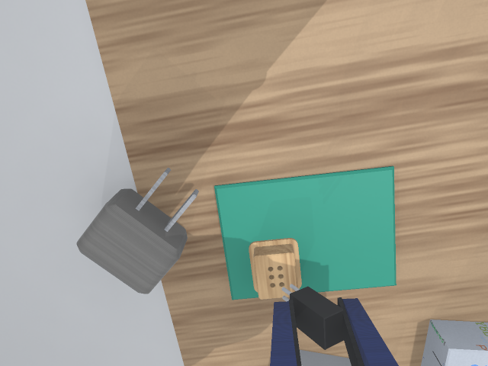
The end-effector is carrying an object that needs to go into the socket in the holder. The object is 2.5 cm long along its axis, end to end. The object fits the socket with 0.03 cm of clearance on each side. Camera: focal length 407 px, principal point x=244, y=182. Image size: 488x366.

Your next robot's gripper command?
Swing the object's rear end 32 deg to the left, pivoting on its tip. Roll it 3 deg anticlockwise, as seen from its rear end. Shift the object 3.6 mm to the left and 3.6 mm toward the viewer. Then slide it straight in.
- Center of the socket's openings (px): x=276, y=277
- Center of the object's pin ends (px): x=287, y=295
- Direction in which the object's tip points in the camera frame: [-0.50, -0.19, 0.85]
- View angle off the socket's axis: 31 deg
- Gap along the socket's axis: 7.4 mm
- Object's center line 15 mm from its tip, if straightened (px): x=290, y=321
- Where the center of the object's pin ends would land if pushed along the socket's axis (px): x=286, y=284
